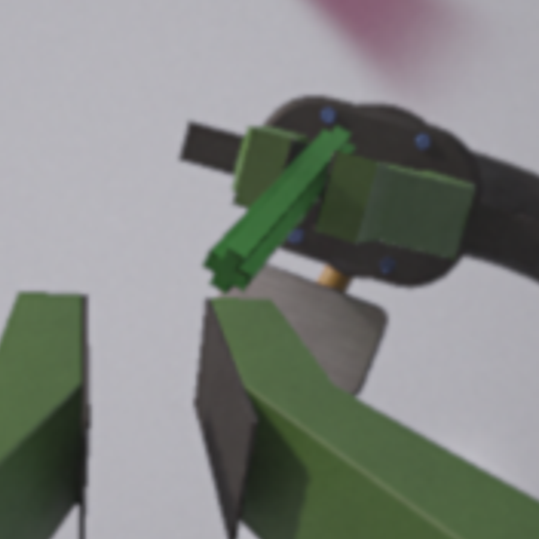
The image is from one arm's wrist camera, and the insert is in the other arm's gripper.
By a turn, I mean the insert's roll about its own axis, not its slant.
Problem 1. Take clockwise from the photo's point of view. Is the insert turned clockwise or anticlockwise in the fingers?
Clockwise
